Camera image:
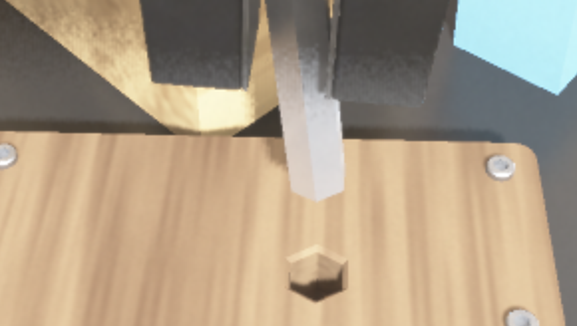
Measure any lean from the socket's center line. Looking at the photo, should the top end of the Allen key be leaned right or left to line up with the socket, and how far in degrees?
Right, 5.3°

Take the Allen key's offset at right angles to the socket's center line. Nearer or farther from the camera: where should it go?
nearer

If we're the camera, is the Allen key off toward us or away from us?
away from us

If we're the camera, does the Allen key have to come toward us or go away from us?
toward us

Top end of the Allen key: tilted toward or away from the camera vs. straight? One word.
away

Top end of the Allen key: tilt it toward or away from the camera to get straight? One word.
toward

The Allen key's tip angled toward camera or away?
toward
